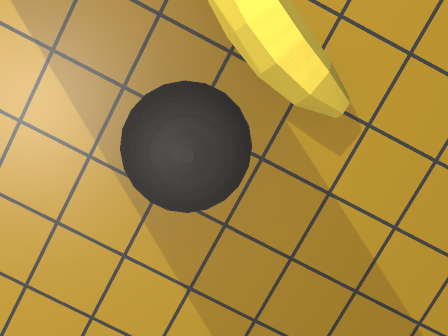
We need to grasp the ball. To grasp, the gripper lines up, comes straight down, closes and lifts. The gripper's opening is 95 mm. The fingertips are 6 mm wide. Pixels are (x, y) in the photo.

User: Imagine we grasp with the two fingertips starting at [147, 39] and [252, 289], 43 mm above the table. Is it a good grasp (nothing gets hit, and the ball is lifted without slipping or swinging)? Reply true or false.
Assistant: false
